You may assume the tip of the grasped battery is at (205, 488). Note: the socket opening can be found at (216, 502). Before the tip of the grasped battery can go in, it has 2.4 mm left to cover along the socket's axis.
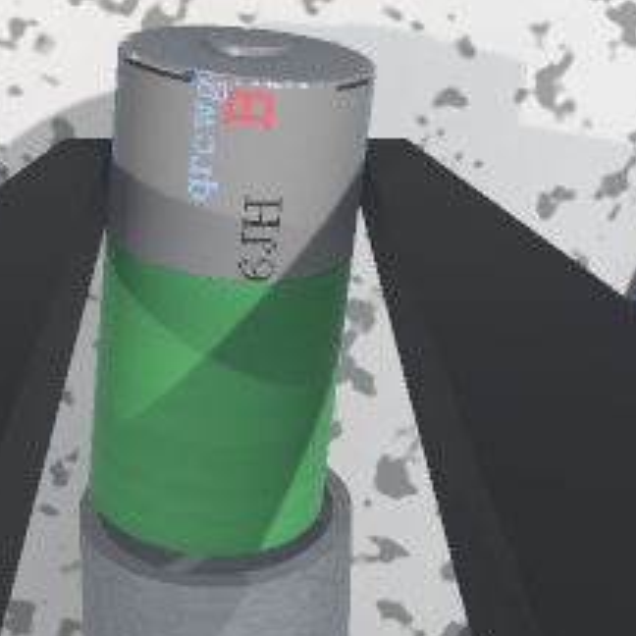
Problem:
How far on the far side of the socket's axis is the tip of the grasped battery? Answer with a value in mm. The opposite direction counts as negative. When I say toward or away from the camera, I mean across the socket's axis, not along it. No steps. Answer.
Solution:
-0.9
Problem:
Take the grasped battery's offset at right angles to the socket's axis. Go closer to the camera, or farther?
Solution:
Farther.
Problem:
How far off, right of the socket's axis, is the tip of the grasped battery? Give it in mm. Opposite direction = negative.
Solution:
-1.2
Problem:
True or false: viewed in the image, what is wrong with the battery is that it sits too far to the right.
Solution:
False
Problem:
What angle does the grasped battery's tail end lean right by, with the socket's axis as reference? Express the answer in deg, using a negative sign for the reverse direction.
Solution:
5
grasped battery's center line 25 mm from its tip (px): (225, 280)
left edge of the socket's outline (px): (98, 504)
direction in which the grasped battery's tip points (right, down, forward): [-0.09, 0.96, 0.27]
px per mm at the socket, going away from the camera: 5.0
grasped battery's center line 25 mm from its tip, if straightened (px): (203, 279)
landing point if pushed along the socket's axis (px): (205, 507)
